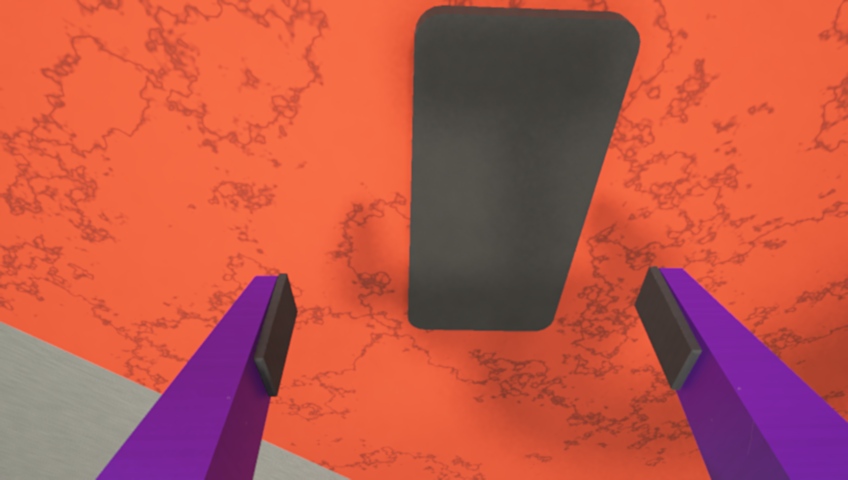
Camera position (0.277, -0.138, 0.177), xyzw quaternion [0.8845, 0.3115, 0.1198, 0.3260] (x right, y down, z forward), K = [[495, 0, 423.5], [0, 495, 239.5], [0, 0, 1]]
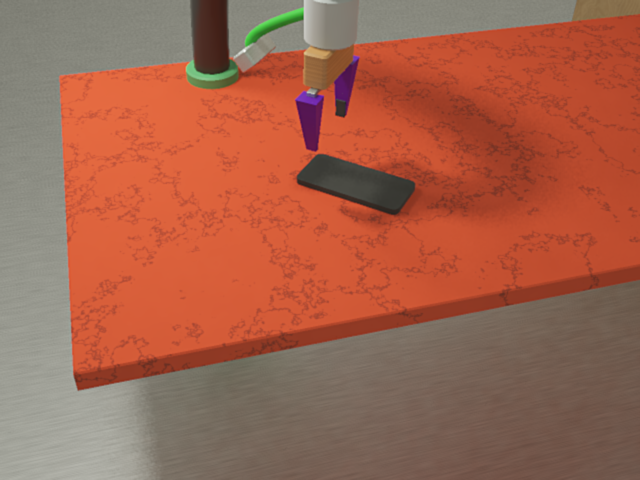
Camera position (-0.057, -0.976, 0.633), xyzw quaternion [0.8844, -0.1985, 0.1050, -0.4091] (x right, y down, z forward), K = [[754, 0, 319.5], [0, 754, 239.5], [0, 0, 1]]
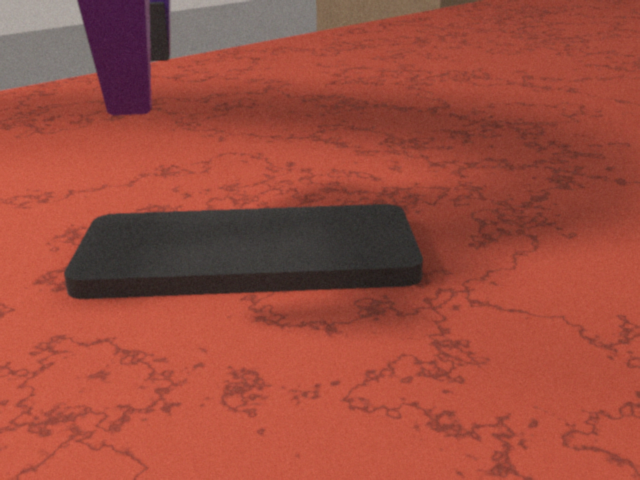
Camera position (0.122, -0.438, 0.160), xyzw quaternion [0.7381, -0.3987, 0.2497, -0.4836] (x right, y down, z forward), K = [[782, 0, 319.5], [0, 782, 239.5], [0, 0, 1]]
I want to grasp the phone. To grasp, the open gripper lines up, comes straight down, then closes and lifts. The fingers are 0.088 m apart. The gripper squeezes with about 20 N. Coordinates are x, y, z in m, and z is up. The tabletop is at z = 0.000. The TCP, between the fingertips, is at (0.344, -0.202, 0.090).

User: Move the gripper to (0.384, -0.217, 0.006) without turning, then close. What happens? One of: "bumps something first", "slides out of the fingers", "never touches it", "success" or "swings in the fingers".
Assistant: success

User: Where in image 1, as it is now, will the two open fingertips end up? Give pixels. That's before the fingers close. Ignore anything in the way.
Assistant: (395, 209) and (598, 205)

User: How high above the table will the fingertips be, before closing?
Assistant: 0.006 m
